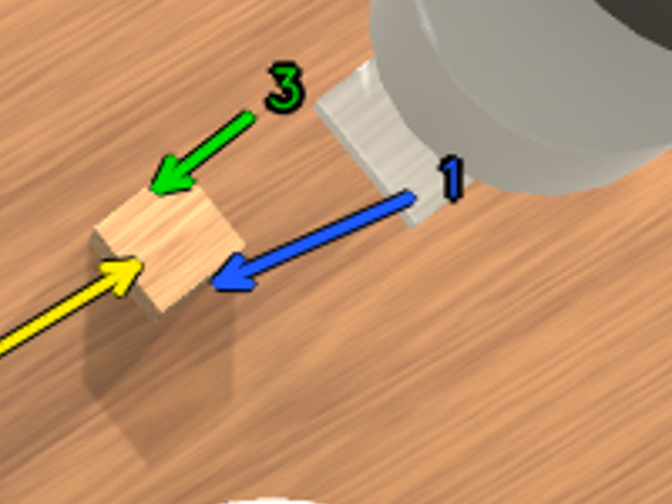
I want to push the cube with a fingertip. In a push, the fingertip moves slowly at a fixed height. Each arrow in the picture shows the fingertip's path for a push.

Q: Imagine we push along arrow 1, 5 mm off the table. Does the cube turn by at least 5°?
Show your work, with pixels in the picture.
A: The push goes from (409, 197) to (219, 282).
In the picture, it goes mostly left.
The center of mass is at (166, 243). Projected to the push's height, it's at (164, 247).
The push's line passes below the center of mass.
Pushing left, below the center of mass, turns it clockwise.
Answer: Yes.
